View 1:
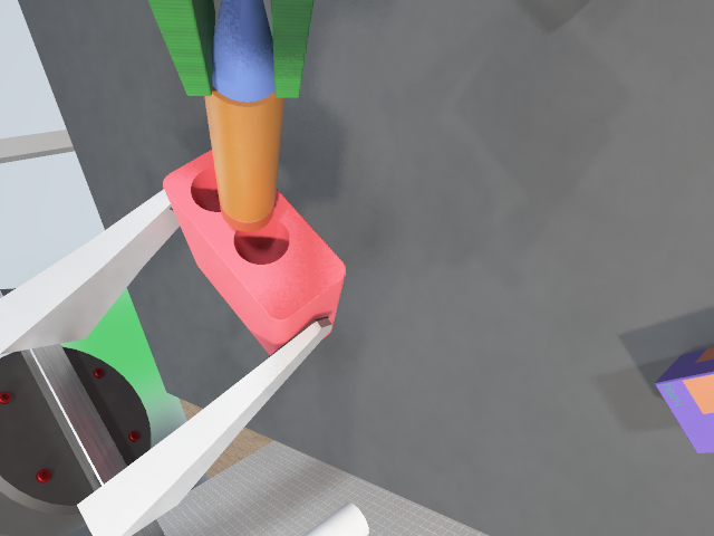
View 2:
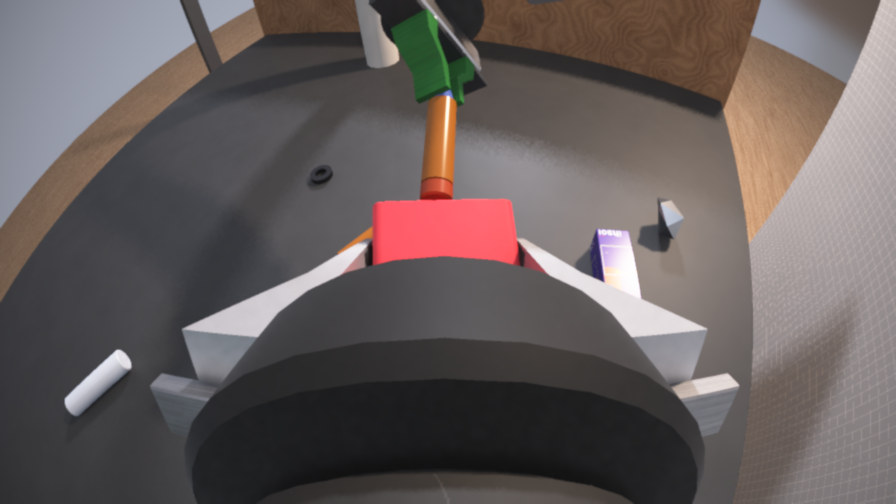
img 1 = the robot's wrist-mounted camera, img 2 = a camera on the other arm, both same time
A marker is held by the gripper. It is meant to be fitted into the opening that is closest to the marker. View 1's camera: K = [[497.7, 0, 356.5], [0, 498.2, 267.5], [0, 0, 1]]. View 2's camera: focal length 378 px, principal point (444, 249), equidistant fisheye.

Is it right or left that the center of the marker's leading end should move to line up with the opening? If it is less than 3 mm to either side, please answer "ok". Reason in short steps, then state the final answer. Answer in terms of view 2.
Leading end at (436, 200), opening at (453, 212)
Gap along the axis ≈ 6.7 mm
Pushed straight in, it lands at (436, 213)
Its miss has a component of 17.0 px left
Scale that way ≈ 2.13 px/mm
Offset = 17.0 / 2.13 = 8.0 mm
Final answer: Right
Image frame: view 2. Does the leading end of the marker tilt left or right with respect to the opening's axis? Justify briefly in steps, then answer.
Leading end at (436, 200)
50 mm back along its center line: (441, 119)
If it were straight, that would be at (430, 118)
The difference has a component of 10.8 px right
At about 1.86 px/mm, that's 10.8 / 1.86 = 5.8 mm
Its rear end leans asin(5.8 / 50) = 7° that way, so its leading end points left
Final answer: Left
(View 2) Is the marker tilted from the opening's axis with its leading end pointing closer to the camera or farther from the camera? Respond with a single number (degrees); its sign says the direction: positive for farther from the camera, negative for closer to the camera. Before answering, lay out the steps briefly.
Leading end at (436, 200)
50 mm back along its center line: (441, 119)
If it were straight, that would be at (430, 118)
The difference has a component of 1.1 px farther from the camera
At about 1.14 px/mm, that's 1.1 / 1.14 = 1.0 mm
Its rear end leans asin(1.0 / 50) = 1° that way, so its leading end points closer to the camera
Final answer: -1
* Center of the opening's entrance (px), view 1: (261, 239)
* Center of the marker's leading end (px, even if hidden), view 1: (247, 209)
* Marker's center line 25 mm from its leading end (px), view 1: (246, 167)
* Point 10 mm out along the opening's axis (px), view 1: (259, 224)
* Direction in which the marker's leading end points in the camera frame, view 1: [-0.19, 0.31, 0.93]
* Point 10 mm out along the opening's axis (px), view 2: (452, 193)
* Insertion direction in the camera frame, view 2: [0.07, 0.94, -0.33]
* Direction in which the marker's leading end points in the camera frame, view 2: [-0.05, 0.94, -0.34]
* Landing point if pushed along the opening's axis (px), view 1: (249, 219)
